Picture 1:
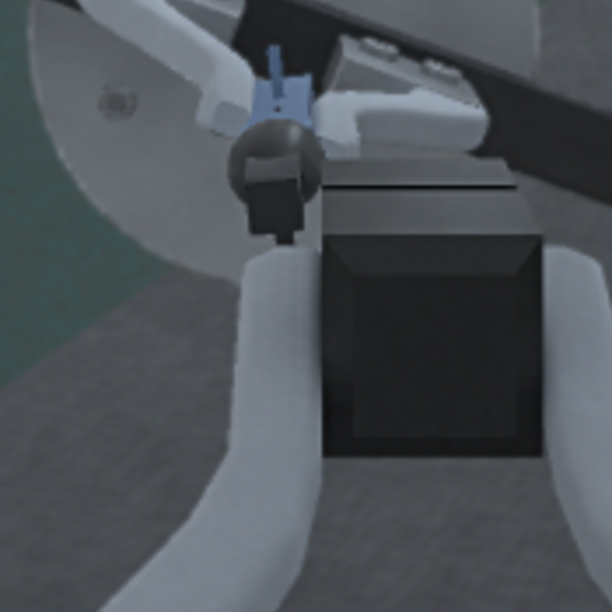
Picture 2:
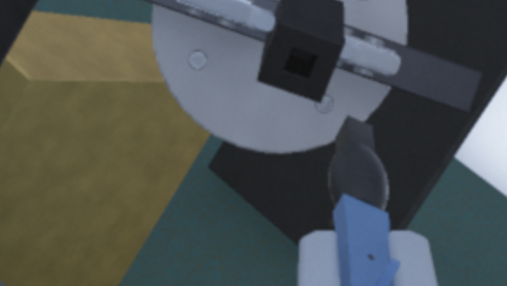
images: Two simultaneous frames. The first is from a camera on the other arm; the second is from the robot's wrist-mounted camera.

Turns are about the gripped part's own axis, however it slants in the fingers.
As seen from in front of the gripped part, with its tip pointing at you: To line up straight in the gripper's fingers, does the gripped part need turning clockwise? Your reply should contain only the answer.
yes
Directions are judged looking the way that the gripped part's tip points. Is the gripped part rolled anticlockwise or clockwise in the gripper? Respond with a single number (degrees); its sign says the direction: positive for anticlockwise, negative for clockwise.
-26
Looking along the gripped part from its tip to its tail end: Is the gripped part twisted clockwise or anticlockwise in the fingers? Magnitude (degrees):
26° anticlockwise
